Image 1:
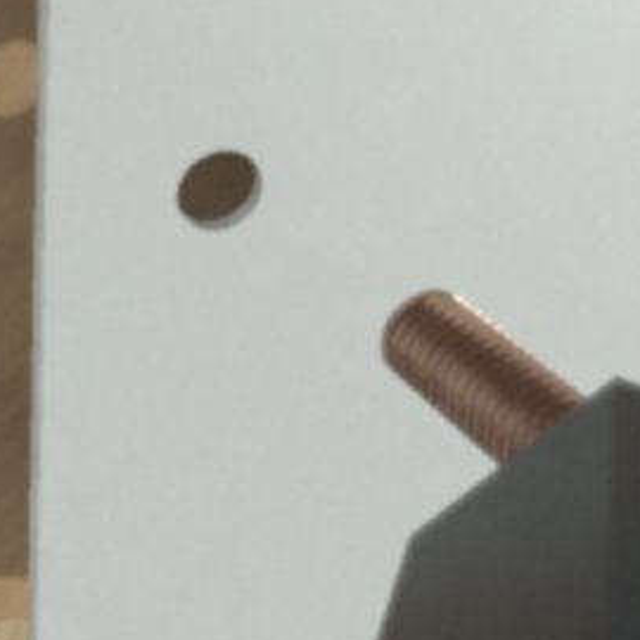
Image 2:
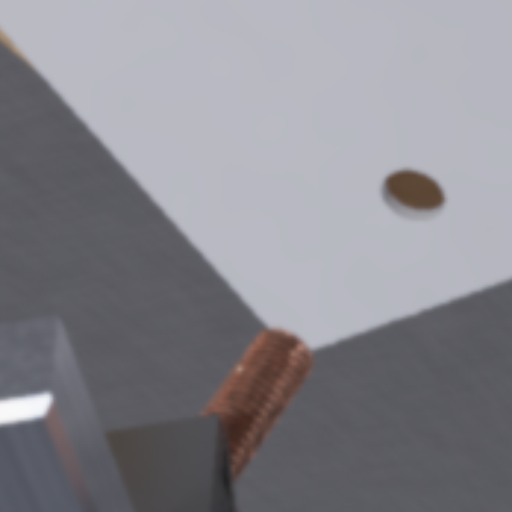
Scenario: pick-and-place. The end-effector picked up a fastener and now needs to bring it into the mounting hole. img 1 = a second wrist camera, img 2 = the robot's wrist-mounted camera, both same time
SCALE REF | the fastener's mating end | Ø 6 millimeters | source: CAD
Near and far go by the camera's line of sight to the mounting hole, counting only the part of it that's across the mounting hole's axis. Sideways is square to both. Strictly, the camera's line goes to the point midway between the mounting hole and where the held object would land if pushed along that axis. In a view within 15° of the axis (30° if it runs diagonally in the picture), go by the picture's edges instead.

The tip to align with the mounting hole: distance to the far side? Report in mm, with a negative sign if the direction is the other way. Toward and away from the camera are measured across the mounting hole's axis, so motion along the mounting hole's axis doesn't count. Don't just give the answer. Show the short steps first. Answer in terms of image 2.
Image 2: tip at (285,351), mounting hole at (413,195)
Image 1: tip at (421,331), mounting hole at (219,191)
Let g be the gap along the axis, d the offset away from image 2's camera, and s the offset to the right in image 2
s ≈ -5.2 mm
In image 2 it looks 17.2 mm out along the axis: 0.69 g + 0.73 d + 0.01 s = 17.2
In image 1 it looks 13.9 mm out along the axis: 0.53 g - 0.85 d + 0.02 s = 13.9
Solving: g = 25.6 mm, d = -0.5 mm
Answer: 0.5

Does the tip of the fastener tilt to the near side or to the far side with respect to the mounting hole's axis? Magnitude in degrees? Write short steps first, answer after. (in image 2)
Tip at (285,351)
10 mm back along its center line: (236,421)
If it were straight, that would be at (250,430)
The difference has a component of 1.6 px to the near side
At about 7.03 px/mm, that's 1.6 / 7.03 = 0.2 mm
Its back end leans asin(0.2 / 10) = 1° that way, so its tip points to the far side
Answer: 1° to the far side

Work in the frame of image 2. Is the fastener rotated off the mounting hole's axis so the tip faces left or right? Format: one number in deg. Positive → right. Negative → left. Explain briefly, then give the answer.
Tip at (285,351)
10 mm back along its center line: (236,421)
If it were straight, that would be at (250,430)
The difference has a component of 16.0 px left
At about 11.35 px/mm, that's 16.0 / 11.35 = 1.4 mm
Its back end leans asin(1.4 / 10) = 8° that way, so its tip points right
Answer: 8
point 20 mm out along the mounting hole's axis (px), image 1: (314,329)
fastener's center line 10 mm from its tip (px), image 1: (515,409)
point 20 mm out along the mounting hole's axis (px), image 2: (354,334)
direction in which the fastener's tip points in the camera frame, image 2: [0.48, -0.66, 0.58]
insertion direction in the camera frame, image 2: [0.35, -0.74, 0.58]
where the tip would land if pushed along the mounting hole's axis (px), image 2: (365,172)
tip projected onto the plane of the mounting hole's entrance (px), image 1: (281,153)
